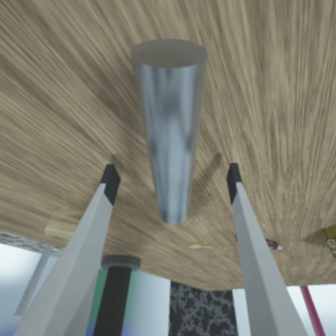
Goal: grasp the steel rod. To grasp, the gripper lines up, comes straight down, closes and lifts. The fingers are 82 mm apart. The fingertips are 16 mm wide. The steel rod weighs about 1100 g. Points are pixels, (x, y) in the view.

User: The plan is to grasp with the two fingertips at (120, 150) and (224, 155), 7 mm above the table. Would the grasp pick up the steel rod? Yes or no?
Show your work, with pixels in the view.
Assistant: Way in: clear.
The fingers overlap it by 27 mm from their tips.
Width at the pads: 33 mm
Once gripped, the pads press on it head-on.
Weight: about 1100 g
Center of mass: (172, 164), 2 mm horizontally from the middle of where it's gripped
The pads can hold that.
Answer: Yes
